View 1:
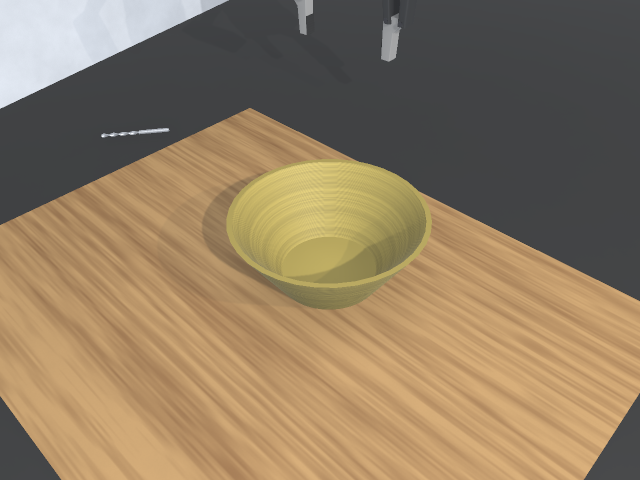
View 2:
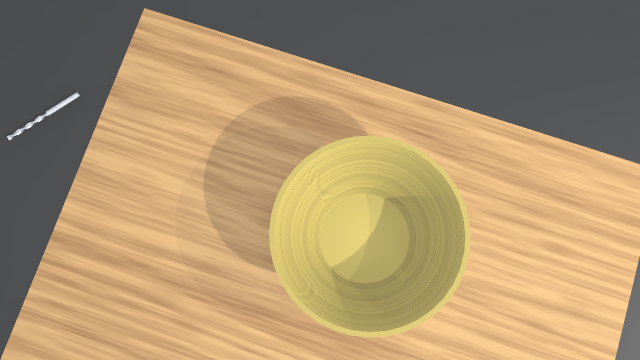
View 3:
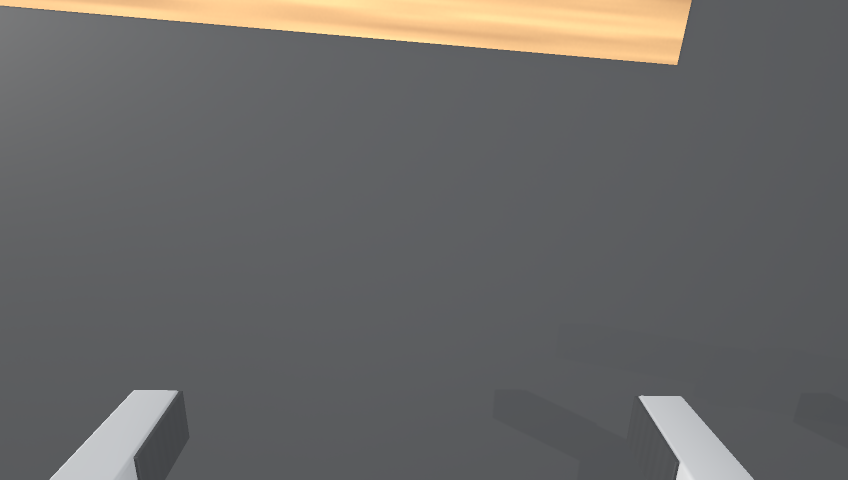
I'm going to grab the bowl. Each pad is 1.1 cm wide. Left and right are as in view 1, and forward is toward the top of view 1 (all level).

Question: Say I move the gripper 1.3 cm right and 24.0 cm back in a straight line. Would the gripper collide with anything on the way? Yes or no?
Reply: No
